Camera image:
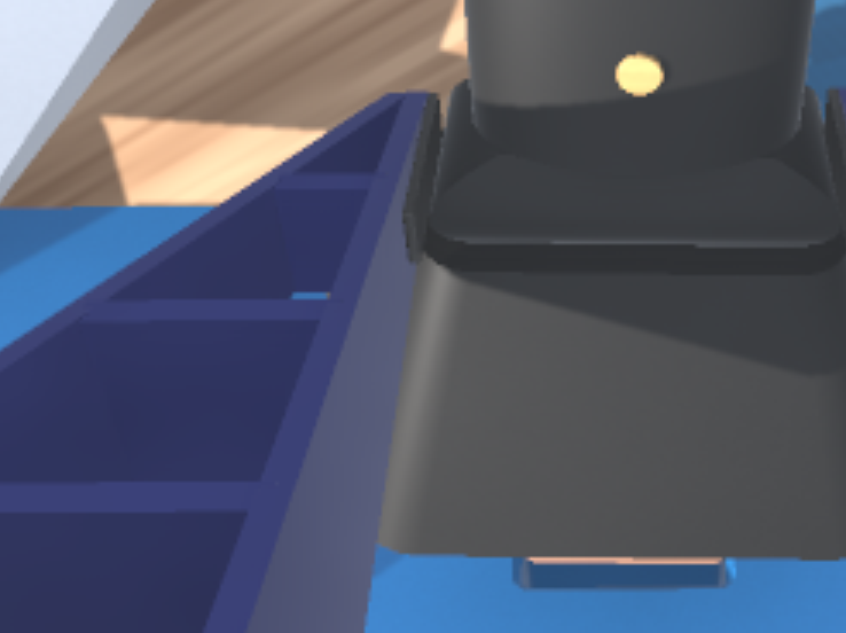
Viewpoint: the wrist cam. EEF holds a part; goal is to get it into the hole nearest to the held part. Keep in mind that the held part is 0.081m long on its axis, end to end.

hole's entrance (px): (623, 548)
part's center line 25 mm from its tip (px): (628, 388)
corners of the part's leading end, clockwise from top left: (533, 505), (715, 507), (719, 564), (530, 562)
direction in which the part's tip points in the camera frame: [-0.01, 0.77, 0.64]
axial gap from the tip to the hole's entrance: 3 mm
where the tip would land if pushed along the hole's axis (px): (625, 548)

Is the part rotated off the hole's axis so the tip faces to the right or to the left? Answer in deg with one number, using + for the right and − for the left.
-1.6

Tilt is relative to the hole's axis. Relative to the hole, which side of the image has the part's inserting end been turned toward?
Left

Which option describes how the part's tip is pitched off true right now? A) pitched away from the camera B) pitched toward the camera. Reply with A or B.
A
